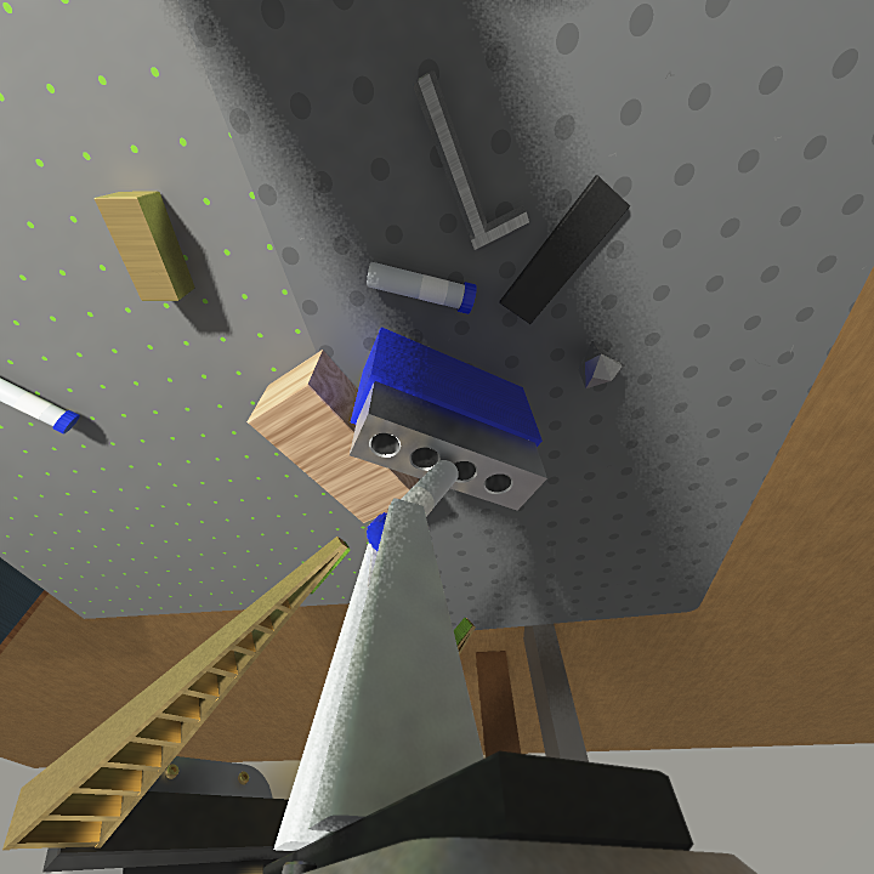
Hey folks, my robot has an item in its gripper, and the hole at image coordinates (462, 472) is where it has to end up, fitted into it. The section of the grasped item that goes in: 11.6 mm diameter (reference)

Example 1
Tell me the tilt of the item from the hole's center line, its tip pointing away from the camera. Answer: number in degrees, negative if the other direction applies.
17
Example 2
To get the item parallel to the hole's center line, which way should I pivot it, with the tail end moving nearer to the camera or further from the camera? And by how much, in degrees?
Further, 17°
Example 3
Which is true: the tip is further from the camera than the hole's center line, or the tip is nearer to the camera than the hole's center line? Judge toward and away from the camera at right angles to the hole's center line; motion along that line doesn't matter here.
Nearer
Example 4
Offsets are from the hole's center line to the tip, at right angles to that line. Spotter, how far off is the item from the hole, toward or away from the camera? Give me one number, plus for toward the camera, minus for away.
+4.1 mm
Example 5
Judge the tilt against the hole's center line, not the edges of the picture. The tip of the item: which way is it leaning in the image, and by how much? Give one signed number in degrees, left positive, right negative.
-25°
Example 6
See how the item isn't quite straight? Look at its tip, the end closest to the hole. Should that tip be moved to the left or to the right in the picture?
Left
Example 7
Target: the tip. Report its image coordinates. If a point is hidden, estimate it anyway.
[447, 470]
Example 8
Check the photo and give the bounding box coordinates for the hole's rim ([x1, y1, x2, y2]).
[449, 462, 476, 481]
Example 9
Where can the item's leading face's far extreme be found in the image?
[446, 481]
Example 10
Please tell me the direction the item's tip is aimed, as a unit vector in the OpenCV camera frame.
[0.45, -0.38, 0.81]
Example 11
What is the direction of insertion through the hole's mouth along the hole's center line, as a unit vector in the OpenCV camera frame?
[0.00, -0.64, 0.77]
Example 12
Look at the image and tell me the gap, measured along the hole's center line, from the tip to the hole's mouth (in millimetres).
2.8 mm
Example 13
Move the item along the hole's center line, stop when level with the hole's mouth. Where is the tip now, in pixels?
[446, 466]
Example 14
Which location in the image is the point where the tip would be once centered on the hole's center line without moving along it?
[463, 476]
